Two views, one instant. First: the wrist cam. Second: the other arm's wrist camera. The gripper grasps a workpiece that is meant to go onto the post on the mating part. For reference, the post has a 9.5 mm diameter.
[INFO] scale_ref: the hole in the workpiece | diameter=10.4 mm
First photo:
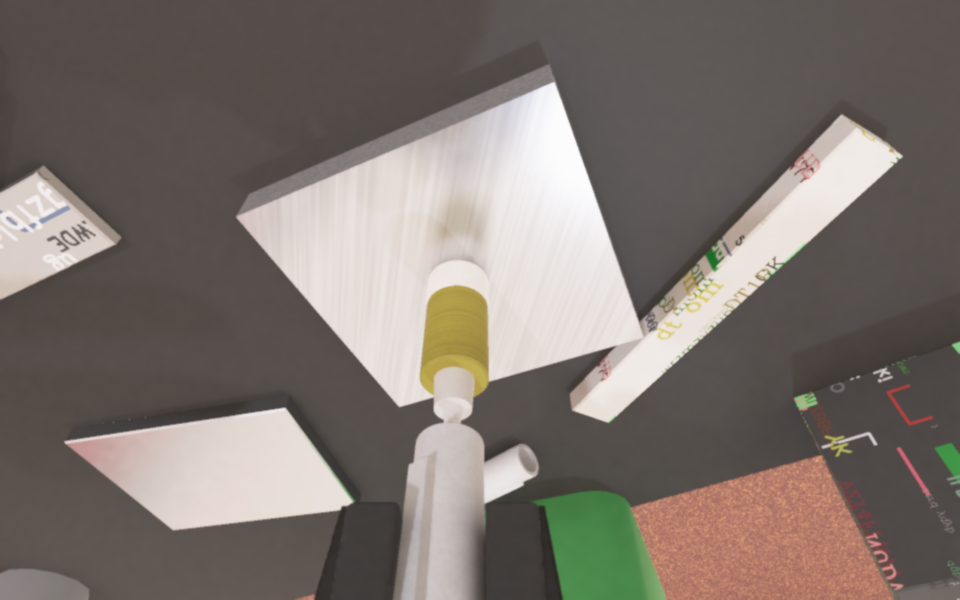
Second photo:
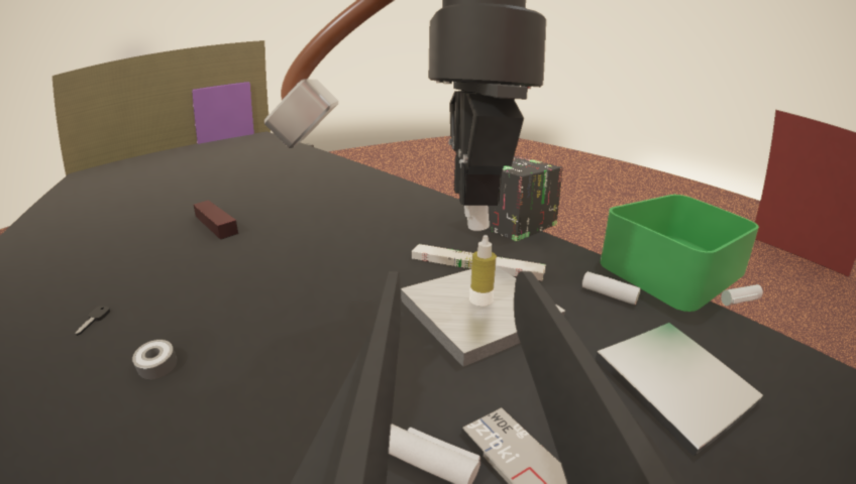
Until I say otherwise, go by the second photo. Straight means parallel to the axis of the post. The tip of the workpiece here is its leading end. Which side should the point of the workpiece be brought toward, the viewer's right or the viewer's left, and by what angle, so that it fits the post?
The viewer's left, 7°
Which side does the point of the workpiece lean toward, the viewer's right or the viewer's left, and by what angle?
The viewer's right, 7°
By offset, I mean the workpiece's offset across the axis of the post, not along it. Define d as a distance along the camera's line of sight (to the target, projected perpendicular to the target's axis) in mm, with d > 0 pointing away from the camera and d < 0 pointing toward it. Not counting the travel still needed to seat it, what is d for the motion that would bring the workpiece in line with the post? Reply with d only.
1
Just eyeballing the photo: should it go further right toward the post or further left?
It should go further right.
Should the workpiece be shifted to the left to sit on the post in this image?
No
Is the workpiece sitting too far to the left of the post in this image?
Yes
